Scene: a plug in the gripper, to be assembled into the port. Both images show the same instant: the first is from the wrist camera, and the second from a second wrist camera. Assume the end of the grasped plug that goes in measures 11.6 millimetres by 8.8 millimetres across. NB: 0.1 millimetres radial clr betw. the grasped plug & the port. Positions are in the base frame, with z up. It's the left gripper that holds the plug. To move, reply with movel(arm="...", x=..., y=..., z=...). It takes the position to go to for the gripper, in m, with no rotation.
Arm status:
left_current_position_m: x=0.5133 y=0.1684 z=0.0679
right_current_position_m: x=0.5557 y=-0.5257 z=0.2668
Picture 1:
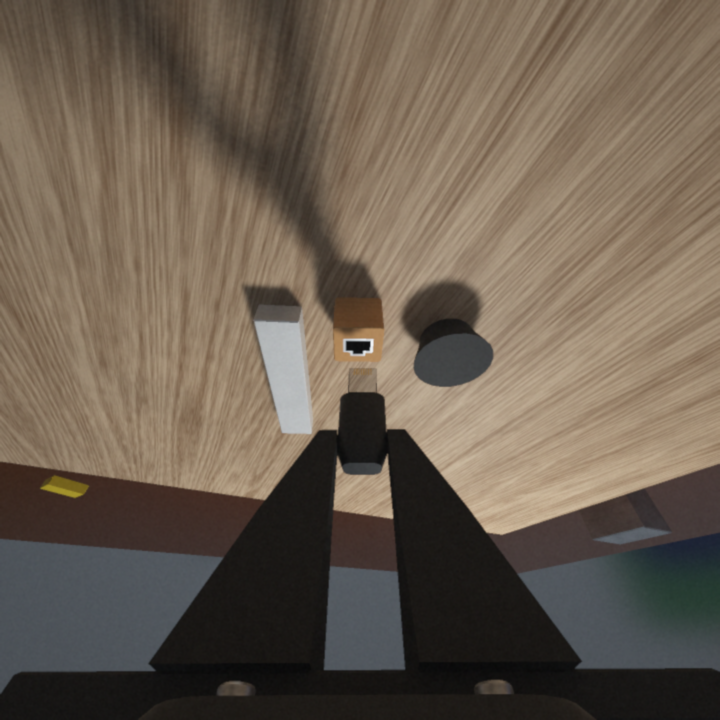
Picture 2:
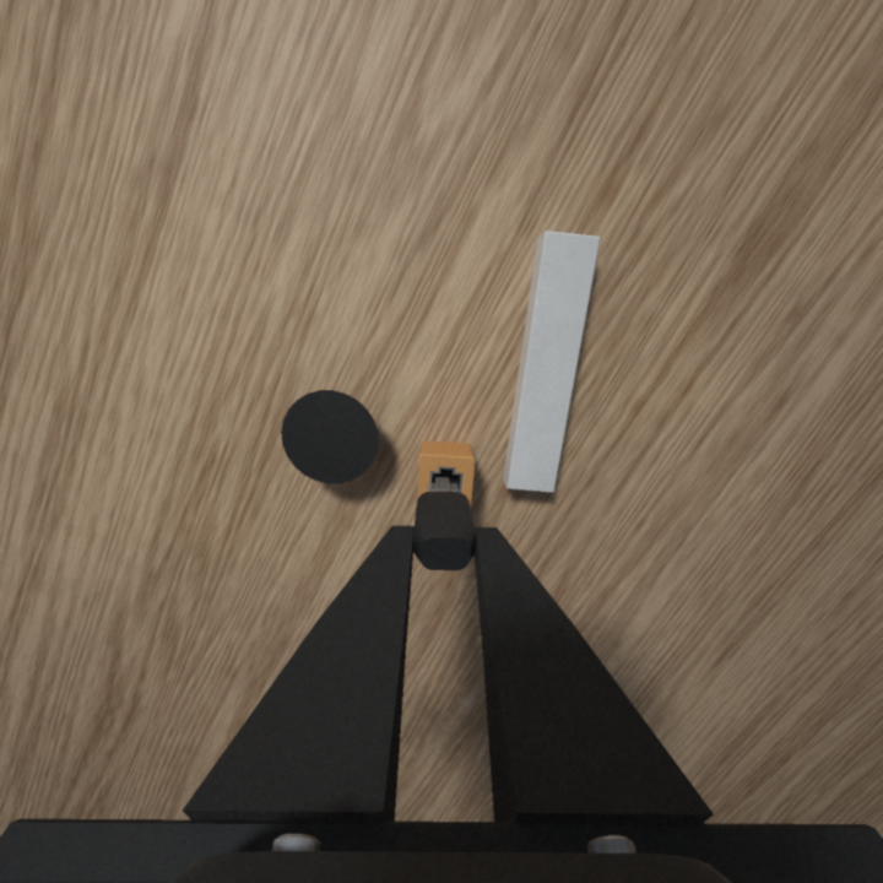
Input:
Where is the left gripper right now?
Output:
x=0.5133 y=0.1684 z=0.0679
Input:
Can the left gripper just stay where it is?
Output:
movel(arm="left", x=0.5133, y=0.1684, z=0.0679)
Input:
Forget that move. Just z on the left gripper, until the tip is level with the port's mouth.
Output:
movel(arm="left", x=0.5133, y=0.1684, z=0.0530)
